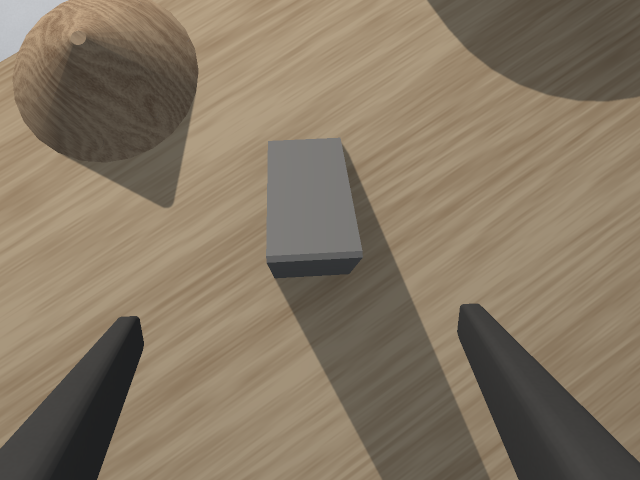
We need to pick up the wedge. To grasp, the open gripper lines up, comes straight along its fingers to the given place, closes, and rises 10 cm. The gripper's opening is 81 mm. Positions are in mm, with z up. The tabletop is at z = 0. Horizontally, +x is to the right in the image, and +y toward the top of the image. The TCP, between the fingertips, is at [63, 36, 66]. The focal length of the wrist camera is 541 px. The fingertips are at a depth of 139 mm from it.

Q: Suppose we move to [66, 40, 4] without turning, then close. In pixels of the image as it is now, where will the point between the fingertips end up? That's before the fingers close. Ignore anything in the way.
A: [309, 316]

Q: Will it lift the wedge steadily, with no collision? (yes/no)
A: no
